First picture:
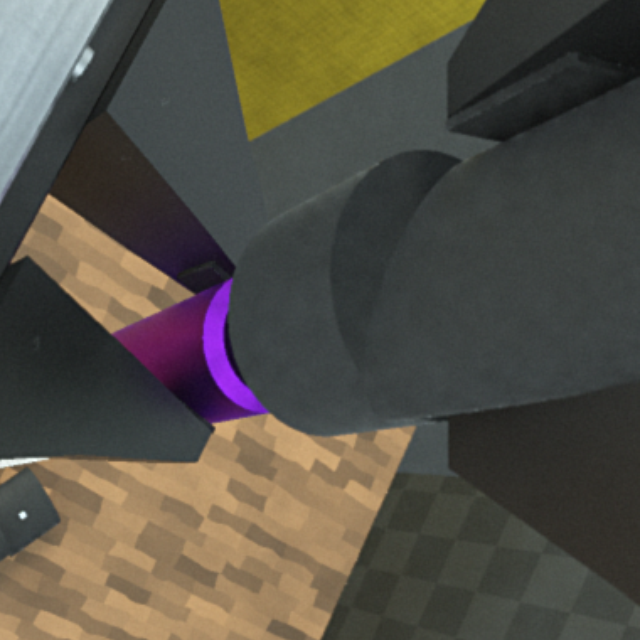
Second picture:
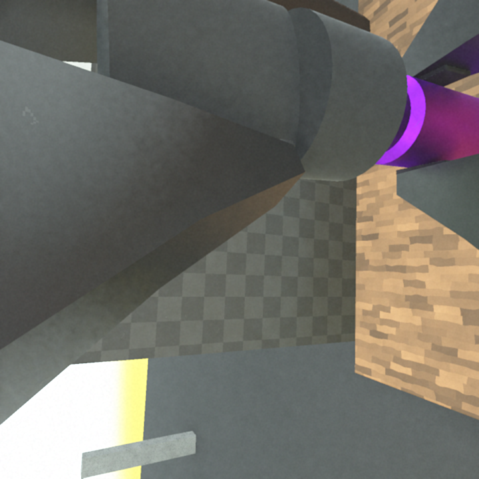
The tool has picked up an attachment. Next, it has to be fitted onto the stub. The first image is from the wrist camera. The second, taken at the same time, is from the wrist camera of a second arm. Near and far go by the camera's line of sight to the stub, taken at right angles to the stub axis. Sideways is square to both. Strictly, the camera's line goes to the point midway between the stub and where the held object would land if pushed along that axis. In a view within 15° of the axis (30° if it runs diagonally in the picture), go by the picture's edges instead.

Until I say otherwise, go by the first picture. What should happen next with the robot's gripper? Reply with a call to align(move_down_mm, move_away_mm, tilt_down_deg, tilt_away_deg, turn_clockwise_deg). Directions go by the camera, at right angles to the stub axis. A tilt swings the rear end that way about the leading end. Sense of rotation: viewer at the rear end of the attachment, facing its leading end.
align(0.0, 0.0, 0, 0, 0)
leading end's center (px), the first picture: (322, 323)
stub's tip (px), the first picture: (271, 339)
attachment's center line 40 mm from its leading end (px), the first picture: (626, 226)
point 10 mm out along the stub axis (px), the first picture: (318, 324)
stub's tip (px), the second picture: (378, 119)
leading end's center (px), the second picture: (346, 112)
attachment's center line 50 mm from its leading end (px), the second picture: (110, 63)
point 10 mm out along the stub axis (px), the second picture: (348, 113)
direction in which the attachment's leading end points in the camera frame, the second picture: [0.88, -0.03, 0.48]
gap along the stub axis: 10.7 mm
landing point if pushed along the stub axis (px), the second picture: (378, 119)
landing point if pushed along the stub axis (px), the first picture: (271, 339)
